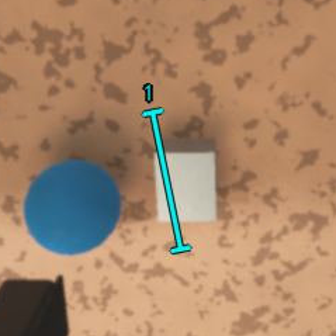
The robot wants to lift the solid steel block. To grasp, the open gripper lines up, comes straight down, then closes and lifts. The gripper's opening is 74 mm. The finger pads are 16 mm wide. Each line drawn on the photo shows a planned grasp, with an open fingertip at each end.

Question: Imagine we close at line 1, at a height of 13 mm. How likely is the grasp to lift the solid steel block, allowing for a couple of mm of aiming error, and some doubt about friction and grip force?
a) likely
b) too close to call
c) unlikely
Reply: a
